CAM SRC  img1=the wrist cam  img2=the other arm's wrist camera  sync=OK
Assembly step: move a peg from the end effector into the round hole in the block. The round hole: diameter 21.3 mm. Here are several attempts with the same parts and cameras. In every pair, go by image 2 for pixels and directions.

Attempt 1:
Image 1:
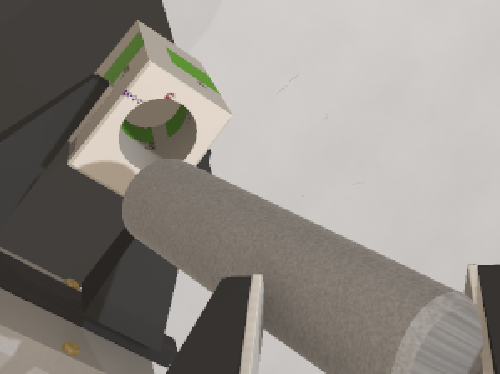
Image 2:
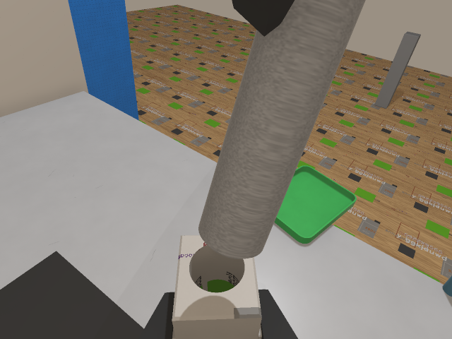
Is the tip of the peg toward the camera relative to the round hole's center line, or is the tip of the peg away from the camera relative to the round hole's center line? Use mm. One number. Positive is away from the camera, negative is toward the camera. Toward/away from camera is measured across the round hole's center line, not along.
-7
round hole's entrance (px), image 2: (217,266)
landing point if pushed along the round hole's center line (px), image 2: (228,284)

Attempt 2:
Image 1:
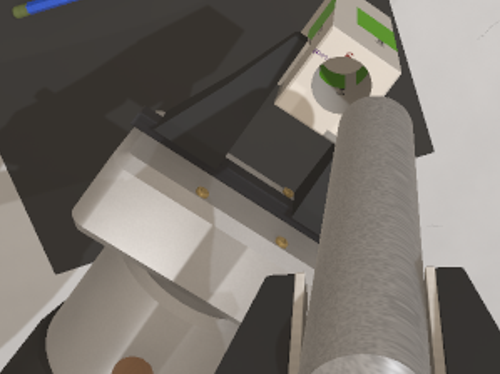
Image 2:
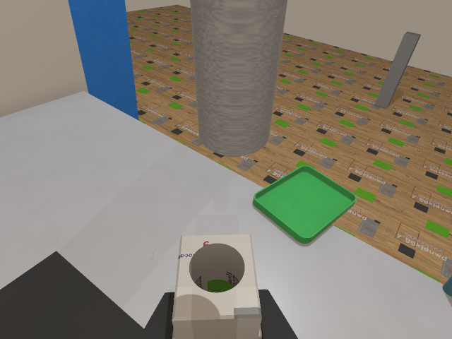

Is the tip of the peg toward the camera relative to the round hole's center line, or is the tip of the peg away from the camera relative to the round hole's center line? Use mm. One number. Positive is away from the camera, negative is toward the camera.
11
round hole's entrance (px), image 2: (217,266)
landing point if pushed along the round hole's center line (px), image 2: (230,243)
